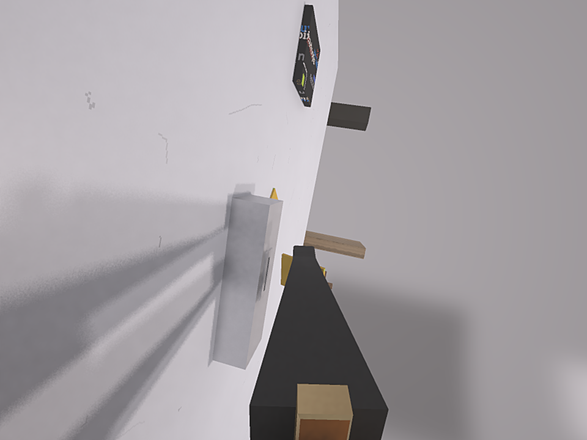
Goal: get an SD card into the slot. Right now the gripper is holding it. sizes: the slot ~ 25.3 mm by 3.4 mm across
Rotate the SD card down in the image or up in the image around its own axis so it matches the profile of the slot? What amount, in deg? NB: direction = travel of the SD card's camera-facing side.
11° up

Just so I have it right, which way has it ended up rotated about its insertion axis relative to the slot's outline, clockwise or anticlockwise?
Anticlockwise
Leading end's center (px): (281, 269)
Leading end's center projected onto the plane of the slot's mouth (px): (268, 265)

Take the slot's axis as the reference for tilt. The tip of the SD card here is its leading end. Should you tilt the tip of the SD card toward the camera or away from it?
toward

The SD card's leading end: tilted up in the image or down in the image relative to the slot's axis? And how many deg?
8° up

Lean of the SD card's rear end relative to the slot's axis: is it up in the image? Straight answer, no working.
No
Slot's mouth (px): (266, 274)

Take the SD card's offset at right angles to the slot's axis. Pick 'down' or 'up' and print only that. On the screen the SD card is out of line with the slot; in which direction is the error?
up

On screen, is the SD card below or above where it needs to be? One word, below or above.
above
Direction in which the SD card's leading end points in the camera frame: [-0.85, -0.22, 0.48]

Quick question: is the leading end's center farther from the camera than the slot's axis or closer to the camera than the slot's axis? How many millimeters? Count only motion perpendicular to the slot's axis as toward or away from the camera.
Hard to tell from this view: somewhere between 6.0 mm closer and 8.0 mm farther. A closer look or another angle would help.
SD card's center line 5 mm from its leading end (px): (287, 271)
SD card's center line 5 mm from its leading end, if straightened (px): (288, 270)
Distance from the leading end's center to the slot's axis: 6.0 mm
